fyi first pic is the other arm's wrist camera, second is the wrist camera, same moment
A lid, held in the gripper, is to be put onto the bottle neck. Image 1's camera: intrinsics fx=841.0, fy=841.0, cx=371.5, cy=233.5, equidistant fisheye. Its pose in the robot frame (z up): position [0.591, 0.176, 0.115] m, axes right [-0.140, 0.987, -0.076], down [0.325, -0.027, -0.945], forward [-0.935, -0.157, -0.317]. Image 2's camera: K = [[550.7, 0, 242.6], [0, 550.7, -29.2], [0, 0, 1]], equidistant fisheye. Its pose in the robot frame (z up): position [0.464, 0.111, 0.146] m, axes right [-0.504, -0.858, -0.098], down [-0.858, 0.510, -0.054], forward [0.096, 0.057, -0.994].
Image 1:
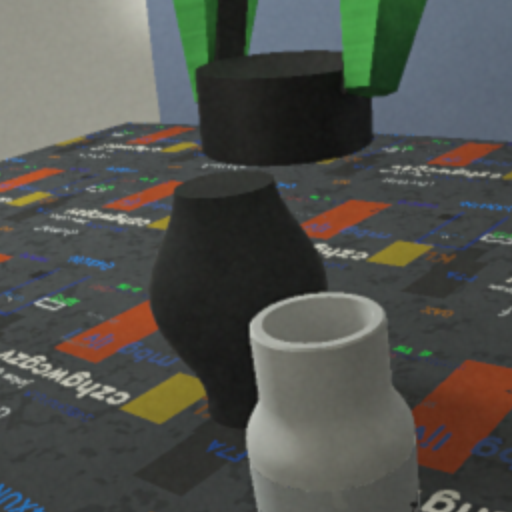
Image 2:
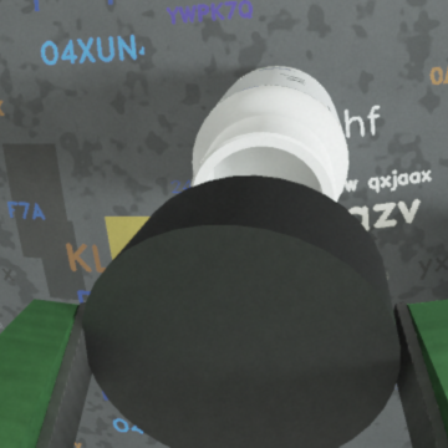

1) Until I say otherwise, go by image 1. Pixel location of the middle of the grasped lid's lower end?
(287, 143)

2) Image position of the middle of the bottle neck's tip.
(317, 318)

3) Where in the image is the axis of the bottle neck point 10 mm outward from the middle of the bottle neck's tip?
(312, 274)

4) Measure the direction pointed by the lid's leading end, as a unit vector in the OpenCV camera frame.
[0.04, 0.94, 0.35]

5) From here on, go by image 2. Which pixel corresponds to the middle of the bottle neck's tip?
(262, 203)

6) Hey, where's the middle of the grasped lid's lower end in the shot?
(254, 293)

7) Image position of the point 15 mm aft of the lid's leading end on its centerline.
(236, 359)

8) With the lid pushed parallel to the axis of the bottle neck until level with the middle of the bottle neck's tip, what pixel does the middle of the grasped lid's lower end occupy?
(270, 196)

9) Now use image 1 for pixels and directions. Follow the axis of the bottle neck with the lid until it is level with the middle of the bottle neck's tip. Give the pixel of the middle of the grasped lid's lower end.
(307, 319)

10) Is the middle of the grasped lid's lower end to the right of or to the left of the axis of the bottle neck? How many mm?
Left, 2.2 mm

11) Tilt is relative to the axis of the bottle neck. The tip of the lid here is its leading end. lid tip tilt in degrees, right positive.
-2.0

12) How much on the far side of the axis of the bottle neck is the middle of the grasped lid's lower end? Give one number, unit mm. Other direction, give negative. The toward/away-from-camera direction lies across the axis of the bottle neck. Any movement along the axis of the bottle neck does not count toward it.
-0.1

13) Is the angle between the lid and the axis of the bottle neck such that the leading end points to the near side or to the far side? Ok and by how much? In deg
Far side, 2.0 degrees

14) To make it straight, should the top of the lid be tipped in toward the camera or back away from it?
It should be tipped 2.0 degrees back away from the camera.
